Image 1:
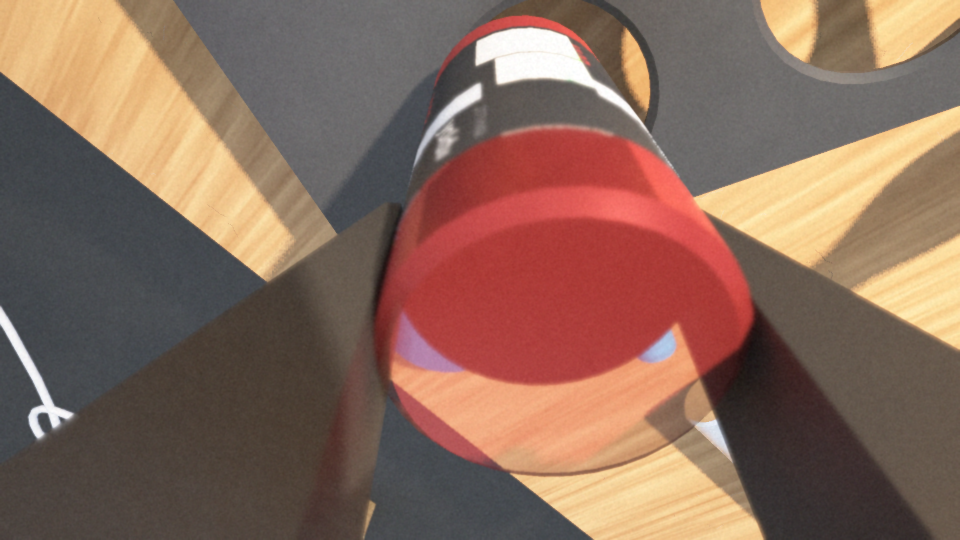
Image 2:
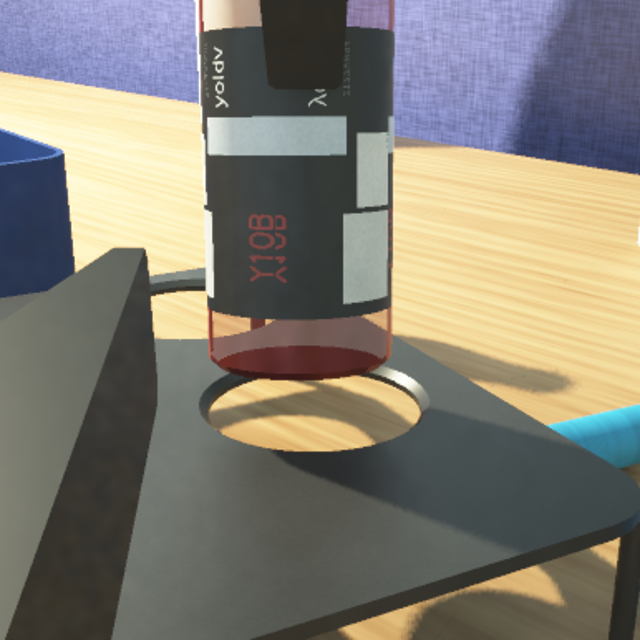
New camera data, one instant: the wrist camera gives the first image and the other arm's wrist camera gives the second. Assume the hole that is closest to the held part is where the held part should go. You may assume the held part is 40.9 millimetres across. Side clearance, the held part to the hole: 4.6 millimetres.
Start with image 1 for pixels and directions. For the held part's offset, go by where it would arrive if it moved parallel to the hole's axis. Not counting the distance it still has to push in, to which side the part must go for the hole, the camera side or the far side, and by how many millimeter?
To the far side, 1 mm.
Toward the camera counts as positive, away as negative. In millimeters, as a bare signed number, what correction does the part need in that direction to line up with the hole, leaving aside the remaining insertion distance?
-1
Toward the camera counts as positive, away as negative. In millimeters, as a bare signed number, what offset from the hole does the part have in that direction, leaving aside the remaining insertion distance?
1
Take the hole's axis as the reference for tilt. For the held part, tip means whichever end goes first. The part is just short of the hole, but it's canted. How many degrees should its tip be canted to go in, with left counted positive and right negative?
-9°
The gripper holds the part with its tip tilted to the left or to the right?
The tip is tilted to the left.
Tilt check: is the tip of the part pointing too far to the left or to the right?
left
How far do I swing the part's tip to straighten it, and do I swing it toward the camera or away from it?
2°, toward the camera
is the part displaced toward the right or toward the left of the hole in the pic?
toward the left
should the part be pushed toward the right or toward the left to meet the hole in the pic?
toward the right
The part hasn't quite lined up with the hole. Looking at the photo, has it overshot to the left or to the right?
It has overshot to the left.
